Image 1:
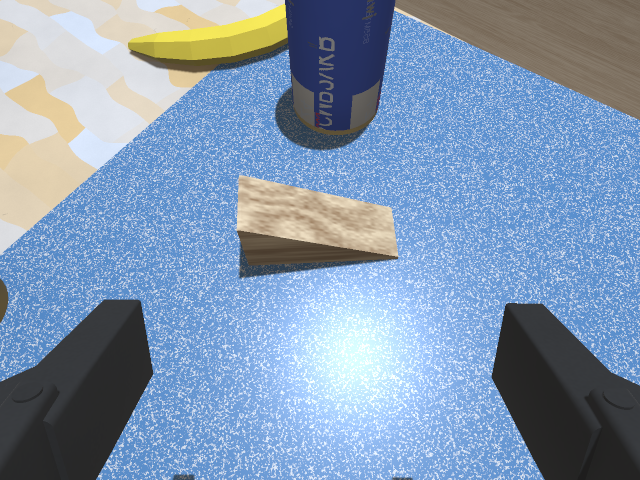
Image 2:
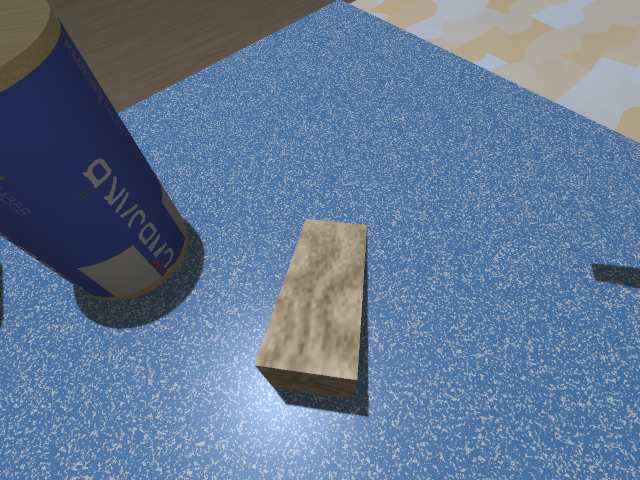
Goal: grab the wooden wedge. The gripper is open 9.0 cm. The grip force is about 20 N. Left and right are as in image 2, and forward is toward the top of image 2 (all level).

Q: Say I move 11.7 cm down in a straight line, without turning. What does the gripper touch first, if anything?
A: Nothing
